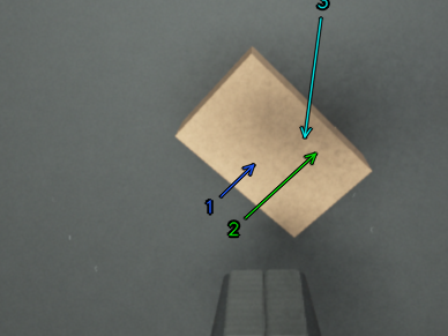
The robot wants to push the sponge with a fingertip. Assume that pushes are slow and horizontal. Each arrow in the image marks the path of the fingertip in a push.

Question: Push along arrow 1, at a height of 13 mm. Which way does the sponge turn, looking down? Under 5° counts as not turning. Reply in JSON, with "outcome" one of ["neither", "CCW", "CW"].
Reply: {"outcome": "neither"}
